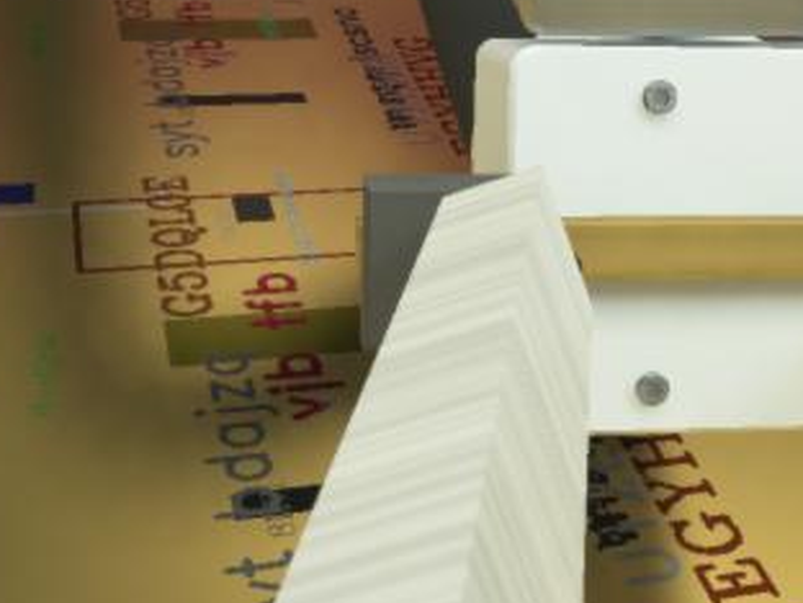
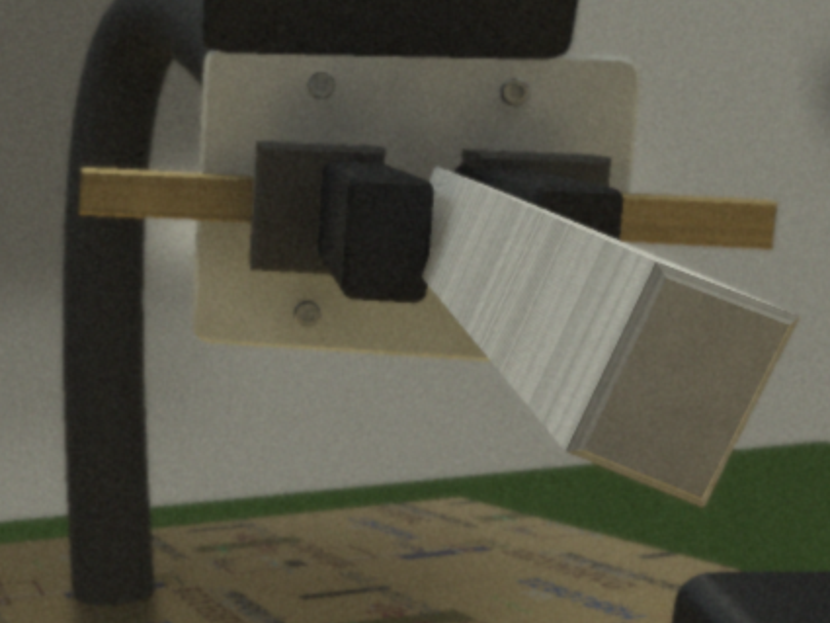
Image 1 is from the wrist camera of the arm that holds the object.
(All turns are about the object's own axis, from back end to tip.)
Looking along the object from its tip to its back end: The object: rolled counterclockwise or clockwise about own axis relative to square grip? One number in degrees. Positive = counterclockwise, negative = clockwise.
-19

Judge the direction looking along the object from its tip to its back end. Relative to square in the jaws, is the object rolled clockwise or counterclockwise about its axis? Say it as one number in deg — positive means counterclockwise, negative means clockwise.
-19

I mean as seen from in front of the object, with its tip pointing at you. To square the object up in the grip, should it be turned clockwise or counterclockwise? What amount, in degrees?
counterclockwise, 19°
